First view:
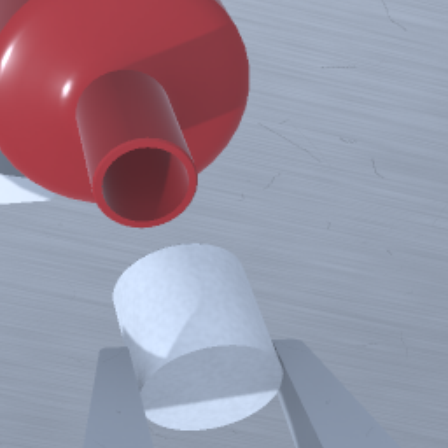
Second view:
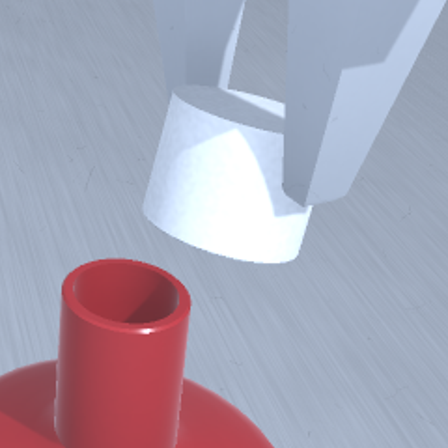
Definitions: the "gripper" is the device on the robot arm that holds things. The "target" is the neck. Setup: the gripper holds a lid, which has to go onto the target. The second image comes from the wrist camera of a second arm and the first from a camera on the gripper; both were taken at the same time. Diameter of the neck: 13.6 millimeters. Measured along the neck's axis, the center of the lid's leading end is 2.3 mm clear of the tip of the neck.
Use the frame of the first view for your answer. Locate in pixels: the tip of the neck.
x=145, y=184
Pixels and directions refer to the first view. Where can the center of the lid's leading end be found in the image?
x=178, y=285
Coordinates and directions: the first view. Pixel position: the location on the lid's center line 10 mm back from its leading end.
x=200, y=355
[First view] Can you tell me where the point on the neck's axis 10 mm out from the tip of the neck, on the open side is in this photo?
x=160, y=234
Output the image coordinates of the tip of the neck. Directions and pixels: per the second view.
x=125, y=292
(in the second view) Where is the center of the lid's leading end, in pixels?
x=218, y=230
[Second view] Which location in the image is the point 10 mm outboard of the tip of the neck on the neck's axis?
x=132, y=210
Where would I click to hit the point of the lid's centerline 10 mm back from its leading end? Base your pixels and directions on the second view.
x=241, y=147
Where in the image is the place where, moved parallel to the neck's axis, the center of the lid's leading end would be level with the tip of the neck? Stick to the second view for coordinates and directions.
x=216, y=247
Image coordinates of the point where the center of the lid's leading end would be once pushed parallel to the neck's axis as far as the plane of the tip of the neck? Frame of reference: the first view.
x=174, y=274
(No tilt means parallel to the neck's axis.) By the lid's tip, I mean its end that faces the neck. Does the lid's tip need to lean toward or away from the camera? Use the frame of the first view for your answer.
It needs to lean away from the camera.
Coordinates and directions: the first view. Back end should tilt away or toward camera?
toward
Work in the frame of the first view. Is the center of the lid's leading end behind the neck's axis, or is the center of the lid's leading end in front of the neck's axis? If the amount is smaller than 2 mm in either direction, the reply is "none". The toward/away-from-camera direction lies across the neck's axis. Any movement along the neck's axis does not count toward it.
Behind
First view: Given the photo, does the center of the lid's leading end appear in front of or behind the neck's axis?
Behind
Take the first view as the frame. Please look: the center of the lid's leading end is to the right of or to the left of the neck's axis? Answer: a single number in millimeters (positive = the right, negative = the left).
0.2
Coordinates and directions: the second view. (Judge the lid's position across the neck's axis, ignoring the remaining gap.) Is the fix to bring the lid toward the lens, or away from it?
Toward the lens, 11.5 mm.
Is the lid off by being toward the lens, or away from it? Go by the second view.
Away from the lens, 11.5 mm.
